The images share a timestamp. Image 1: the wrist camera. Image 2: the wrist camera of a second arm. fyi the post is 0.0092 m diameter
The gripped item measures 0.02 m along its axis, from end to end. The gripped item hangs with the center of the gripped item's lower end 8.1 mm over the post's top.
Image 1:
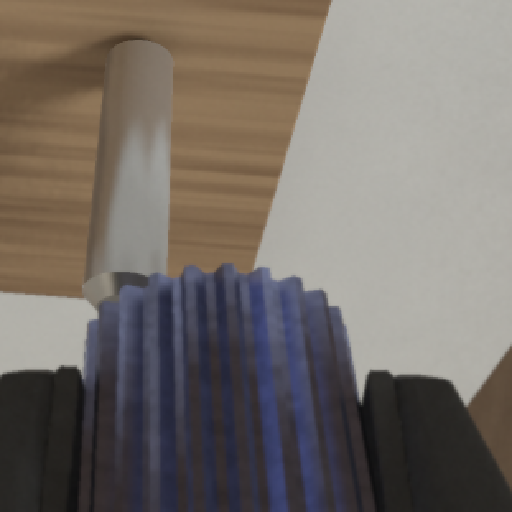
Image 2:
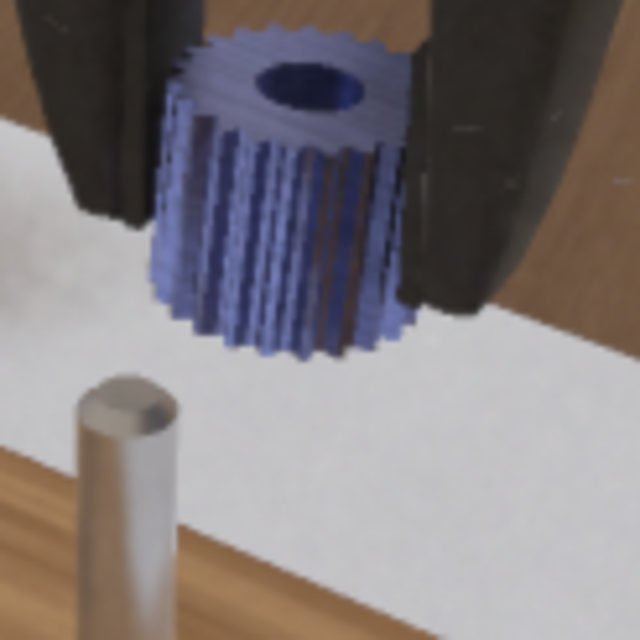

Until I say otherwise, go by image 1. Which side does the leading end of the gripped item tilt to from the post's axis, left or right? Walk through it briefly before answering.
Leading end at (215, 339)
10 mm back along its center line: (222, 457)
If it were straight, that would be at (217, 460)
The difference has a component of 5.3 px right
At about 11.96 px/mm, that's 5.3 / 11.96 = 0.4 mm
Its tail end leans asin(0.4 / 10) = 2° that way, so its leading end points left
Final answer: Left
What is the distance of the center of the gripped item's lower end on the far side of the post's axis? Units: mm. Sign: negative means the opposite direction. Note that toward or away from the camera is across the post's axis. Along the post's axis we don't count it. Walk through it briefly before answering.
Image 1: leading end at (215, 339), post at (123, 308)
Image 2: leading end at (284, 288), post at (127, 392)
Let g be the gap along the axis, d the offset away from image 1's camera, and s the offset to the right in image 1
s ≈ 9.3 mm
In image 1 it looks 2.1 mm out along the axis: 0.9 g + 0.44 d - 0.02 s = 2.1
In image 2 it looks 9.4 mm out along the axis: 0.83 g - 0.48 d - 0.29 s = 9.4
Solving: g = 8.1 mm, d = -11.3 mm
Final answer: -11.3
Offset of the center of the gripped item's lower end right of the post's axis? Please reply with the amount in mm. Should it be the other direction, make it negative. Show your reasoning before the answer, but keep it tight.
Leading end at (215, 339), post at (123, 308)
Gap along the axis ≈ 8.1 mm
Pushed straight on, it lands at (214, 257)
Its miss has a component of 89.6 px right
Scale that way ≈ 9.69 px/mm
Offset = 89.6 / 9.69 = 9.2 mm
Final answer: 9.2
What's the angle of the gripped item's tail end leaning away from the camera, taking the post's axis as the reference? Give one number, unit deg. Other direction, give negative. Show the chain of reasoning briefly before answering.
If it were straight, the gripped item would be seen about 65° from end-on
It's seen about 61° from end-on
Its tail end leans 65 - 61 = 4° closer to the camera, so its leading end points farther from the camera
Final answer: -4
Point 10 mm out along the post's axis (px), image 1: (116, 408)
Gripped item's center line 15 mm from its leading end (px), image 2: (303, 137)
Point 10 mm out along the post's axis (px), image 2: (129, 297)
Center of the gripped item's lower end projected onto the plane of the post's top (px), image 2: (280, 365)
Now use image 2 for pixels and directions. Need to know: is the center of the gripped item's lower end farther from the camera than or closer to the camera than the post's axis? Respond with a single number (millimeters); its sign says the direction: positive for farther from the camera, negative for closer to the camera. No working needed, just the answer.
5.2
